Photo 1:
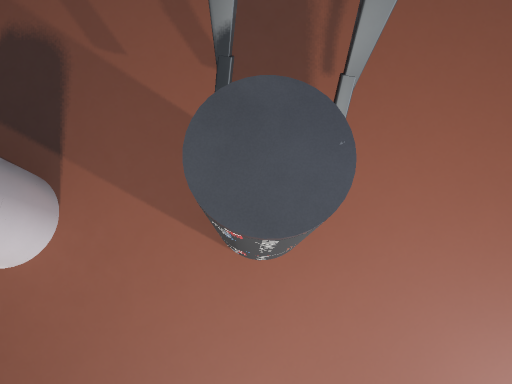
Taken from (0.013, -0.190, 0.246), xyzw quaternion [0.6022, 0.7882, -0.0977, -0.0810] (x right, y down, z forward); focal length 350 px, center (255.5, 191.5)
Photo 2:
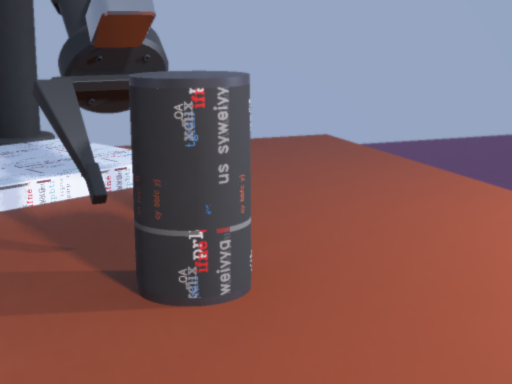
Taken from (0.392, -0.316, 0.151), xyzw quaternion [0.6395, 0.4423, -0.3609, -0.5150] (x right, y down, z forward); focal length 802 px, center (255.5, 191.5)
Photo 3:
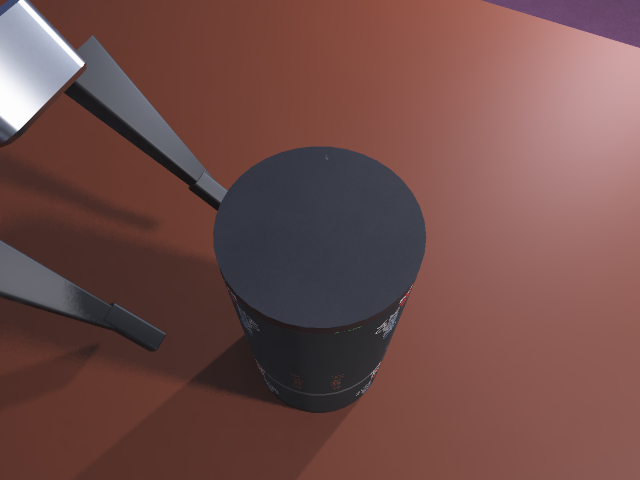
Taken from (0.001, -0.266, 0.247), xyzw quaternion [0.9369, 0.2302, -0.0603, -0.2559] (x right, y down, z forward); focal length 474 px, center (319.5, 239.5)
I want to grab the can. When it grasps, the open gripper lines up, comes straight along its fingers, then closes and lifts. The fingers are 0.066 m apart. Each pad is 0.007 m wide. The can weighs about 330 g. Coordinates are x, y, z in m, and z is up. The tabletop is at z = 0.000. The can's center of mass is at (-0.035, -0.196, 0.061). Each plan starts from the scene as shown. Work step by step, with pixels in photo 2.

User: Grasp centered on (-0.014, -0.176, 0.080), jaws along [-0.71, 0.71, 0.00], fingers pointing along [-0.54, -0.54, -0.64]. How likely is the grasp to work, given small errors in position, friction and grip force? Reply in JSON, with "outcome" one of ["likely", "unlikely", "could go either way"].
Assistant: Open fingertips: (209, 164) and (262, 145)
Their height above the table: 0.080 m
Way in: clear.
The fingers overlap it by 0.007 m from their tips.
They meet a corner or a slope.
That's too steep for friction to hold.
Answer: {"outcome": "unlikely"}

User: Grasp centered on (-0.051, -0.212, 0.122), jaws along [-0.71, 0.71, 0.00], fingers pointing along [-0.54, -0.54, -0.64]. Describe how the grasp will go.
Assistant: Open fingertips: (121, 77) and (184, 70)
Their height above the table: 0.122 m
Way in: clear.
The fingers overlap it by 0.004 m from their tips.
They meet a corner or a slope.
That's too steep for friction to hold.
Answer: It slips out of the fingers as they lift.
